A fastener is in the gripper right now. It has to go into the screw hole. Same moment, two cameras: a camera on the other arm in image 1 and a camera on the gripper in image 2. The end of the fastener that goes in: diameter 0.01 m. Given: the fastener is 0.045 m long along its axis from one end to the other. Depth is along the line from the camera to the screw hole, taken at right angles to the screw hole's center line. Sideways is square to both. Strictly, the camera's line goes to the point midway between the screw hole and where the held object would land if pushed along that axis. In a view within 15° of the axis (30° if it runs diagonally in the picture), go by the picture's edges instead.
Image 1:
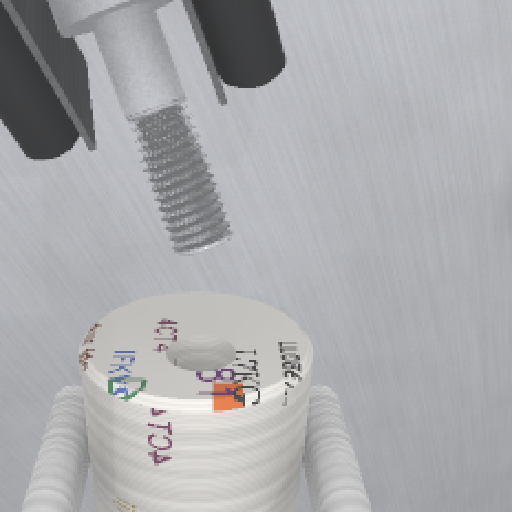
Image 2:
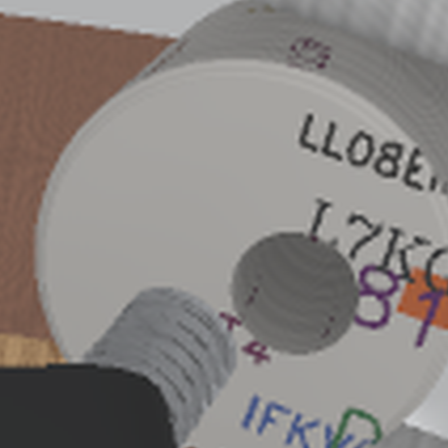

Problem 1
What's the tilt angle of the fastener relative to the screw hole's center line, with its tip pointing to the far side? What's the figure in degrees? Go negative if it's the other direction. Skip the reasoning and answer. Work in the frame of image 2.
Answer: -20
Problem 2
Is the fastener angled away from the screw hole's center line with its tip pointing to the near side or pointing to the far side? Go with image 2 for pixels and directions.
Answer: Near side
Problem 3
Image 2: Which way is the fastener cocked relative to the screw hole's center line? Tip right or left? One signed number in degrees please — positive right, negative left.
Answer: +5
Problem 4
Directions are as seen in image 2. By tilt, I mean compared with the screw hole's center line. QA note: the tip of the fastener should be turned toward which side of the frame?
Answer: Left
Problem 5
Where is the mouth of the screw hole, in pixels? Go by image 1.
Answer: [201, 352]
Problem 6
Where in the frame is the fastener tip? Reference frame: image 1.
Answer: [204, 245]
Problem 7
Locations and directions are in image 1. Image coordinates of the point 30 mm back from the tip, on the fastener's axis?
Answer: [139, 62]
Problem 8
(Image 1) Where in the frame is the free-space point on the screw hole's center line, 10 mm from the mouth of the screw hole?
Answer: [201, 295]
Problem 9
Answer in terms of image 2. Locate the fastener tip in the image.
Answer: [182, 336]
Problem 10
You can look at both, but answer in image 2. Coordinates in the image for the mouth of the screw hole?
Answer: [294, 294]
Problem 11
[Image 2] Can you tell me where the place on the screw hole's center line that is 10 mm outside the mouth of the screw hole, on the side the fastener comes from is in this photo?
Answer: [272, 341]
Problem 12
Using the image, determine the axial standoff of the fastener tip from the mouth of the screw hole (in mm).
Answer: 16 mm
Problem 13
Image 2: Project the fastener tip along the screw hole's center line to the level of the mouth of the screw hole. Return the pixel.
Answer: [227, 264]
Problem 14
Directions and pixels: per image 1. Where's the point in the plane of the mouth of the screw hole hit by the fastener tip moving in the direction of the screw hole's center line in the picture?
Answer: [203, 333]
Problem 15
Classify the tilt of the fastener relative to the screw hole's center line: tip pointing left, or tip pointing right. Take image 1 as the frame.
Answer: Right
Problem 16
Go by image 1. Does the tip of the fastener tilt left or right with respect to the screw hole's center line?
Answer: Right
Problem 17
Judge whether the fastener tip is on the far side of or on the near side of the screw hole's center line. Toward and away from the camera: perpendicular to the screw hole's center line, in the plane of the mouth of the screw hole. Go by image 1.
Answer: Far side
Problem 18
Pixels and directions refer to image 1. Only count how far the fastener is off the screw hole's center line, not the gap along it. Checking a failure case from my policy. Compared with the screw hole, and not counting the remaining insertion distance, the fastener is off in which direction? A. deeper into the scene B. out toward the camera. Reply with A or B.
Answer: A
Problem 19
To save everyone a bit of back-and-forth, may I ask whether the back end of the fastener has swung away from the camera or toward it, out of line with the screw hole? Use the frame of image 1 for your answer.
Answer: Away
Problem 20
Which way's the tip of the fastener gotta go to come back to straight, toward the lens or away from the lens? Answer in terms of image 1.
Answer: Away
